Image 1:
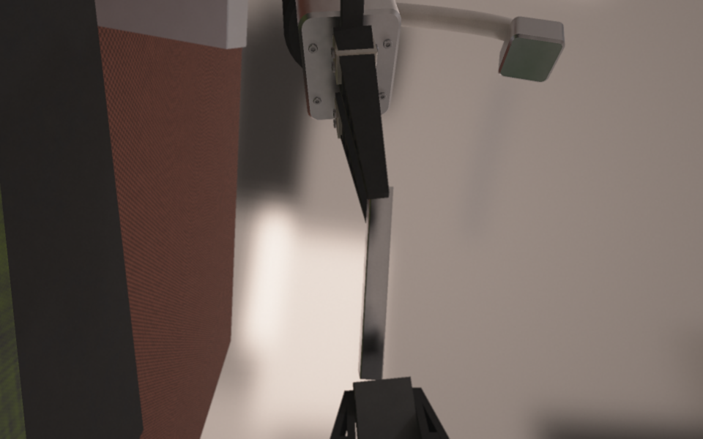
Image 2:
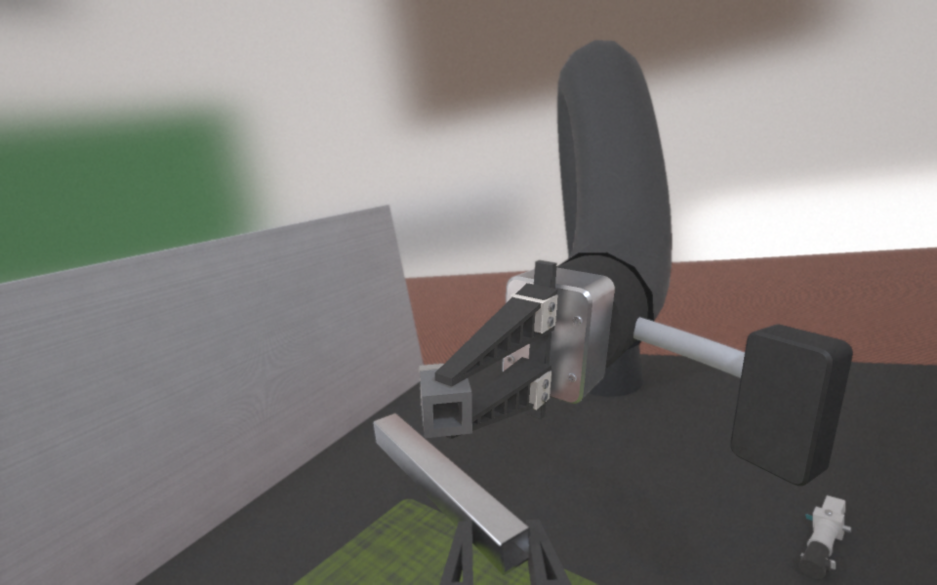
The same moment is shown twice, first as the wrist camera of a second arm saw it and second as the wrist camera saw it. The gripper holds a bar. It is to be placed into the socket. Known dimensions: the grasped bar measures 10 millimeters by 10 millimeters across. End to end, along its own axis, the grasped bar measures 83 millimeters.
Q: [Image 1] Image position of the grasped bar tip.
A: [369, 374]

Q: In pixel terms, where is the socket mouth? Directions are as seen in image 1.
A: [379, 379]

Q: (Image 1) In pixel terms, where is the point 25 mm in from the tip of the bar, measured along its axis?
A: [373, 318]

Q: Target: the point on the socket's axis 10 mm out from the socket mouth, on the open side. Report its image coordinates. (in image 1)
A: [376, 351]

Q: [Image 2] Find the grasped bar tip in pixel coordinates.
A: [386, 428]

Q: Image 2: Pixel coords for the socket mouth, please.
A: [447, 415]

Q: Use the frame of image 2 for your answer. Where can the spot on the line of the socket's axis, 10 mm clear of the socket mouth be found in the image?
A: [450, 429]

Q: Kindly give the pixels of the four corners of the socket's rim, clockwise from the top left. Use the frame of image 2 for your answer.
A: [432, 404], [461, 401], [462, 426], [433, 429]

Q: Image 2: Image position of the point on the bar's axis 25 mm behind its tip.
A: [415, 455]

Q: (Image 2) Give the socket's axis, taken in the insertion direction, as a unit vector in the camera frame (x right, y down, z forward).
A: [-0.14, -0.34, 0.93]

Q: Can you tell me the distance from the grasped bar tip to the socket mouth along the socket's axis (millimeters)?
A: 2.8 mm

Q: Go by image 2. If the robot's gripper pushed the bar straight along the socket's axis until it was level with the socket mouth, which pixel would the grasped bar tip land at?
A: [386, 424]

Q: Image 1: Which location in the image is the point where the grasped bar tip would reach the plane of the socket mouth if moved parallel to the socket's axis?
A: [370, 381]

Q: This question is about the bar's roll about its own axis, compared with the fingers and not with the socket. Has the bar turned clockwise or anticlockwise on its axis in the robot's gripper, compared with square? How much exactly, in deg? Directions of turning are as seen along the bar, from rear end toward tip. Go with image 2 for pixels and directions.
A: Anticlockwise, 5°

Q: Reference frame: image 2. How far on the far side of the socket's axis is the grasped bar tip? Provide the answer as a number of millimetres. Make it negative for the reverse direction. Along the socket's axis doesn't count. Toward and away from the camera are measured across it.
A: 1.2

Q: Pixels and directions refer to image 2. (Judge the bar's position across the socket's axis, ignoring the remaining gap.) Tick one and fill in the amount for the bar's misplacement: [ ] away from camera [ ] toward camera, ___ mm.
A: Away from camera, 1.2 mm

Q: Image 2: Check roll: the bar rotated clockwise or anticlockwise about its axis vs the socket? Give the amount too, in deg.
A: Anticlockwise, 2°

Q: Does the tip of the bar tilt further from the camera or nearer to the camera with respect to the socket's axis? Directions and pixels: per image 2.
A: Further

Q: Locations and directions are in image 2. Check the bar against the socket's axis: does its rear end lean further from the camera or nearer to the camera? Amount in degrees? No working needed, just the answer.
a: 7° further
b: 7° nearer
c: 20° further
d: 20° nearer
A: b

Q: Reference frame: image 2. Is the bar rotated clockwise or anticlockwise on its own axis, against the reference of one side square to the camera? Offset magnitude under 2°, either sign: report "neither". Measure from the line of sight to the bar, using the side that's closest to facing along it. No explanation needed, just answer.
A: Clockwise
